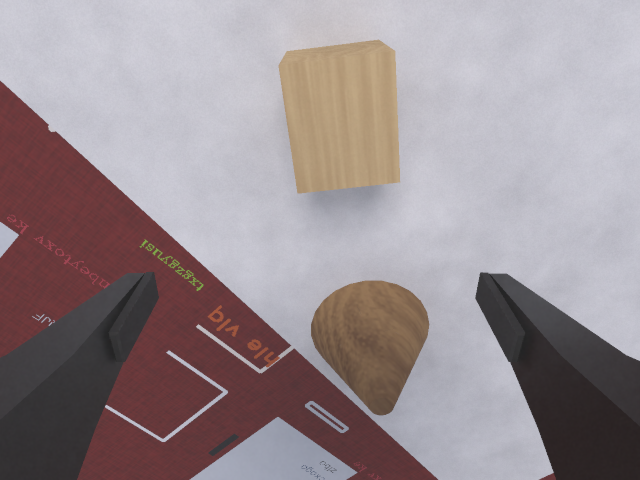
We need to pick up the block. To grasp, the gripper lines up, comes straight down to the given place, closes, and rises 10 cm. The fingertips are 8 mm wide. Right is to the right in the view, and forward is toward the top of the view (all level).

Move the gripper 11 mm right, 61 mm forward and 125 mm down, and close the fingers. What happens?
The fingers miss it, and close on air.
